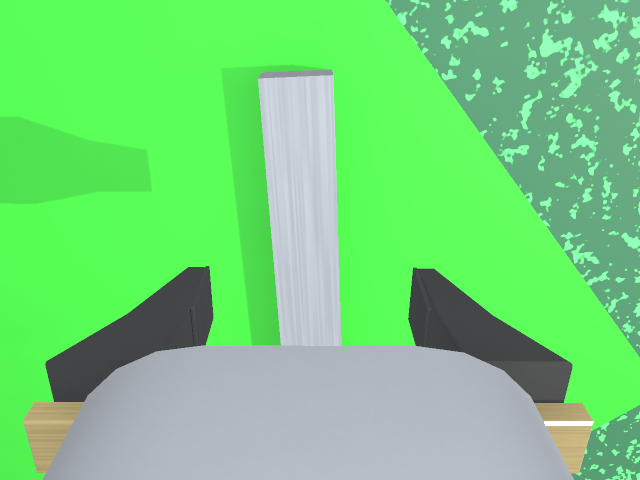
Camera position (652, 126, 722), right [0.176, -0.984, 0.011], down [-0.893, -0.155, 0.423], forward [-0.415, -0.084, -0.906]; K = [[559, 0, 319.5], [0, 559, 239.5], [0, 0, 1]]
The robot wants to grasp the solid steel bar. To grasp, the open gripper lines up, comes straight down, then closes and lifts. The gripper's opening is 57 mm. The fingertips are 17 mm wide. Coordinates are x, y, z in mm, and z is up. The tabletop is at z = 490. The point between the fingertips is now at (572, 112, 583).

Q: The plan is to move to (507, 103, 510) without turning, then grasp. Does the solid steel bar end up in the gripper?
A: No

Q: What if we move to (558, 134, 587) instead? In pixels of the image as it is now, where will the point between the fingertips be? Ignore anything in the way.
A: (227, 330)

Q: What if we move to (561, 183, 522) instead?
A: (124, 208)

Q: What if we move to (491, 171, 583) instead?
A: (100, 470)

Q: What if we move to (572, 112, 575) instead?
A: (311, 279)

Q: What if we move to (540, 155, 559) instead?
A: (173, 316)

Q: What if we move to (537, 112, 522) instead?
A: (297, 289)

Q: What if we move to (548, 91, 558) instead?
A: (360, 322)

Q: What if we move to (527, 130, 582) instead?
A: (233, 402)
